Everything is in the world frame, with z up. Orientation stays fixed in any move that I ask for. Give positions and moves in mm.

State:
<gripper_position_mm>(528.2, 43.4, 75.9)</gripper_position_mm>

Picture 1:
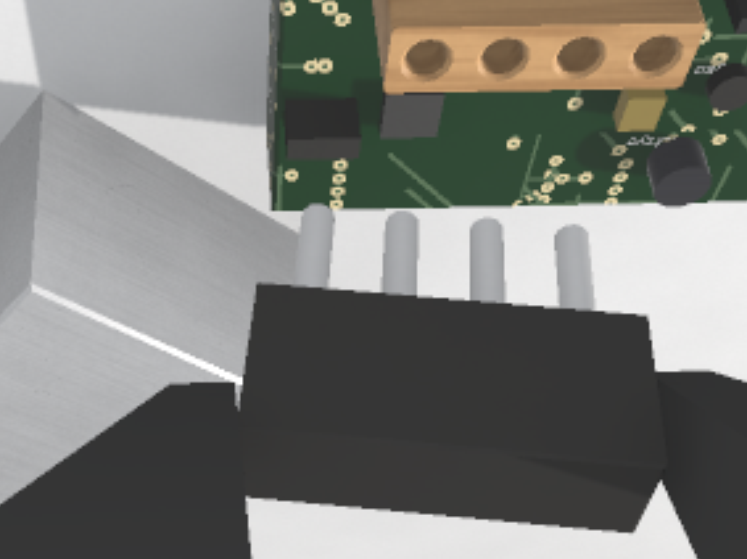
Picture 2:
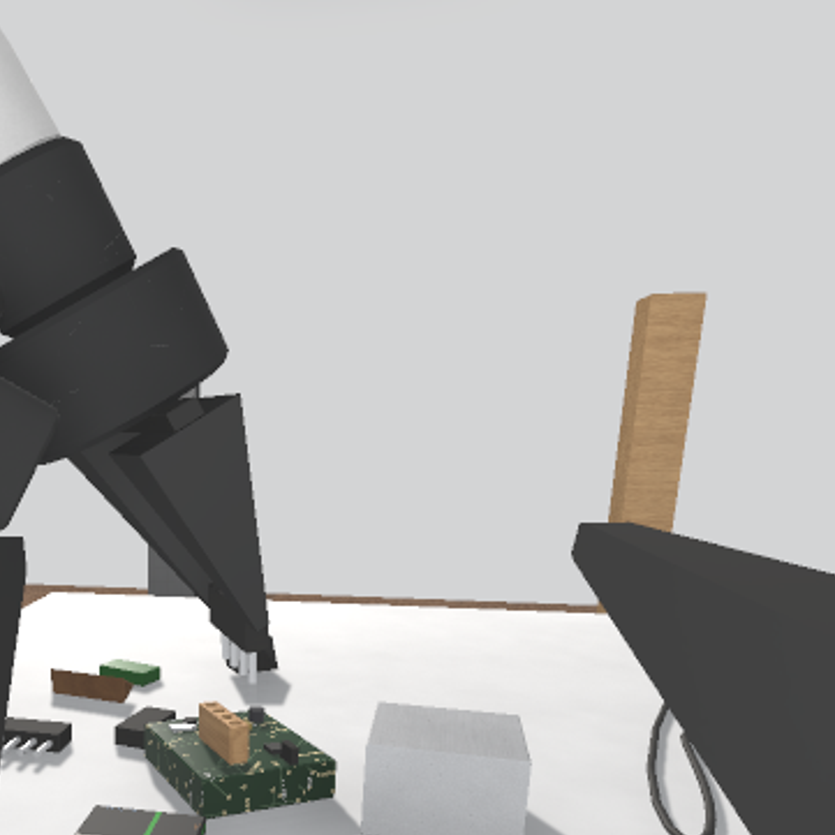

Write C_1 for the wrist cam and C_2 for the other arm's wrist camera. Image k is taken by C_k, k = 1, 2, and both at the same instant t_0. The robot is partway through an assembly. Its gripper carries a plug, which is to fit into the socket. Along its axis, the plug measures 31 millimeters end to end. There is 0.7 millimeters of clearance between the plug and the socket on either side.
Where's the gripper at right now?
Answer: (528.2, 43.4, 75.9)

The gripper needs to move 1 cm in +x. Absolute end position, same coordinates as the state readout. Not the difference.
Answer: (538.2, 43.4, 75.9)

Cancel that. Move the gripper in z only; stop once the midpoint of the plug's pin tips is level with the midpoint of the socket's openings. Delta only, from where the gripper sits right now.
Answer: (0.0, 0.0, -22.3)
